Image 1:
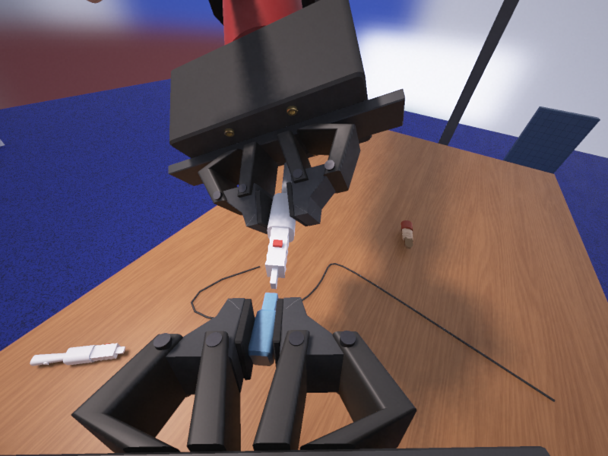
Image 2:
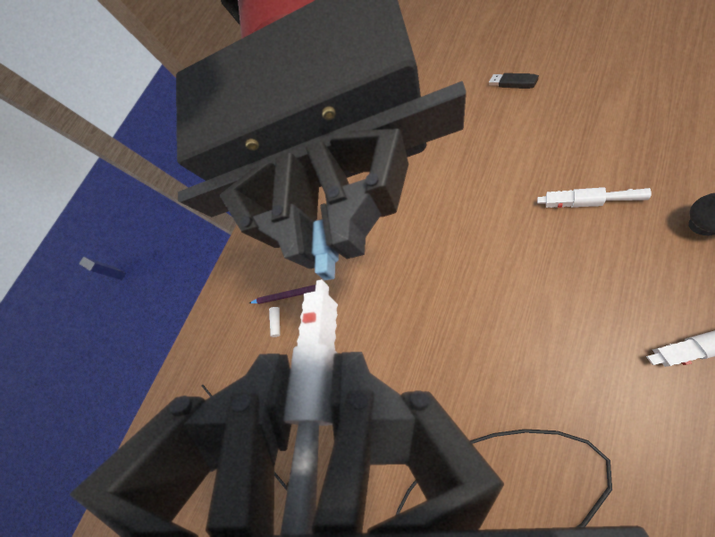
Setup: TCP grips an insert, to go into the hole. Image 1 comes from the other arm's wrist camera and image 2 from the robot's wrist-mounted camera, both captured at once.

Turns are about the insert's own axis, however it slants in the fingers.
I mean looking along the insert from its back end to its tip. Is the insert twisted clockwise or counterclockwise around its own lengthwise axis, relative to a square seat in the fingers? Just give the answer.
Counterclockwise
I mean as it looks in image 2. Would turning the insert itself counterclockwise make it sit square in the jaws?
No
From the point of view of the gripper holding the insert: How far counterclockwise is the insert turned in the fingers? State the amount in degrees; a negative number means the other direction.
22
